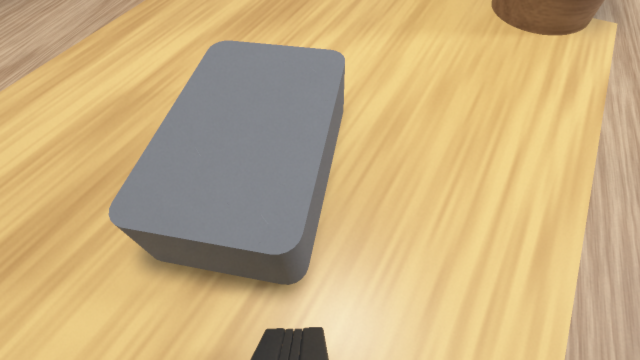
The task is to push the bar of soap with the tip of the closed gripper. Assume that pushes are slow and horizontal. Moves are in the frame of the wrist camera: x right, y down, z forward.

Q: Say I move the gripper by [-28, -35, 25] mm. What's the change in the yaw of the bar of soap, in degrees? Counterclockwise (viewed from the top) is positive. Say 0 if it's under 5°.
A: -10

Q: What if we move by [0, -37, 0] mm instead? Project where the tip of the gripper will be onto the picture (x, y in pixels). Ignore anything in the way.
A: [294, 210]

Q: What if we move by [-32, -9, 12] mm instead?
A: [193, 298]

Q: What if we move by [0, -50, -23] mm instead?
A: [286, 161]

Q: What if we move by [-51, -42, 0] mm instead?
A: [110, 194]

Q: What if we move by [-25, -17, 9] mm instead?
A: [213, 274]
